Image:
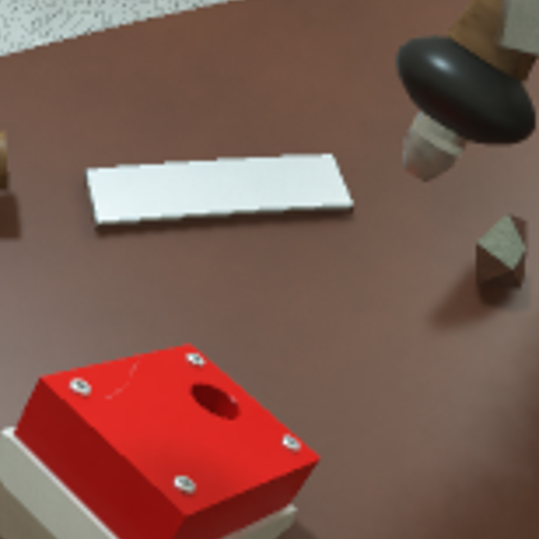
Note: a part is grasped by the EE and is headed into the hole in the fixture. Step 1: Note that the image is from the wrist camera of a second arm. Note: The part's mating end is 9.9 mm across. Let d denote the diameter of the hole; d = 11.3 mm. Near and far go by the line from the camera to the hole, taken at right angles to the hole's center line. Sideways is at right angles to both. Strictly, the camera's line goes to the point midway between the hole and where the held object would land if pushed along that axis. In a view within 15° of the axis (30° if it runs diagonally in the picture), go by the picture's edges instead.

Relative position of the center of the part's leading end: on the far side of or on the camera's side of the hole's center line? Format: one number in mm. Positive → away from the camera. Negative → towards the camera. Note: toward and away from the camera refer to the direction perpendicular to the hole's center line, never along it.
-5
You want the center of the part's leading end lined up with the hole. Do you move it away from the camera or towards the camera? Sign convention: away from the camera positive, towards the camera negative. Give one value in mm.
5
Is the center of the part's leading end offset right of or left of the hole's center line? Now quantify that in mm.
right, 10 mm
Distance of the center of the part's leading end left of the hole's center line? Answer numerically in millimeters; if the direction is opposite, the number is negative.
-10
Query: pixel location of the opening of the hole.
(216, 400)
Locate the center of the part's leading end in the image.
(415, 173)
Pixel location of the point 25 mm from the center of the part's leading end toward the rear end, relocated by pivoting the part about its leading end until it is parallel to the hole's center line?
(487, 55)
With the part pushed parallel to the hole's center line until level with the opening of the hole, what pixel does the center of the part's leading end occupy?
(252, 436)
